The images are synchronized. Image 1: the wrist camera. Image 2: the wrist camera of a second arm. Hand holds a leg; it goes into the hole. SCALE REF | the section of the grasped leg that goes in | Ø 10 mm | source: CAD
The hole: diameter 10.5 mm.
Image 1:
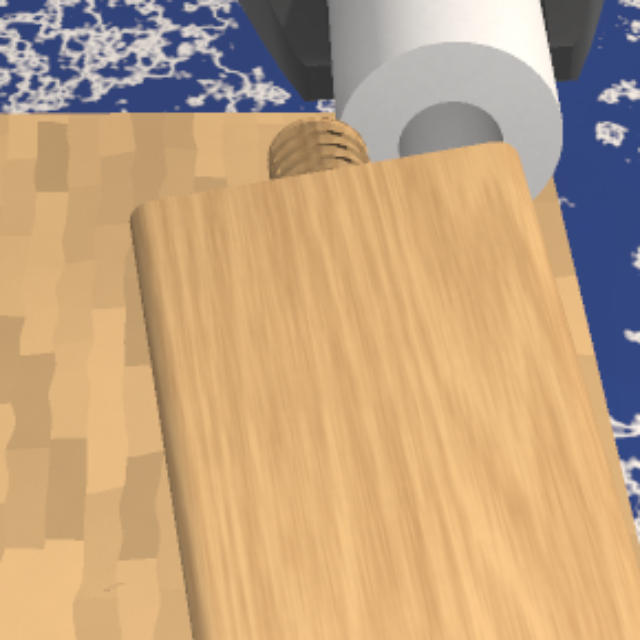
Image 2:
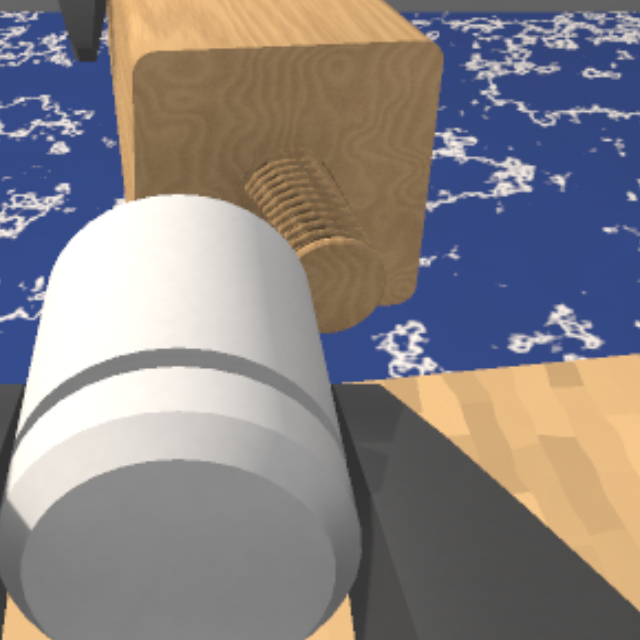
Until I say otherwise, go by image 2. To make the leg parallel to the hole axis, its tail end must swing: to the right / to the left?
right
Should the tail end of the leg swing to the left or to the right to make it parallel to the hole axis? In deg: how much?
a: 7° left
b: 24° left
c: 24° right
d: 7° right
d
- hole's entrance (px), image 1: (451, 148)
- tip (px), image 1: (317, 157)
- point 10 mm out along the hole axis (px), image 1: (460, 224)
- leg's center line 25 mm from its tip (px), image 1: (362, 363)
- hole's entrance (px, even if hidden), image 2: (178, 311)
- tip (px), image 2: (332, 289)
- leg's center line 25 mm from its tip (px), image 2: (272, 162)
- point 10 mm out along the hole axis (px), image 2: (178, 249)
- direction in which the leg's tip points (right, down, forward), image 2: [0.12, 0.43, -0.90]
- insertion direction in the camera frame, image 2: [0.00, 0.44, -0.90]
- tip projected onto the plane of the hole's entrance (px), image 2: (334, 298)
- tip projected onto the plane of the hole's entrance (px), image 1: (316, 147)
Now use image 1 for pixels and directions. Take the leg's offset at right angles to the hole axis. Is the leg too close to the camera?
Yes.
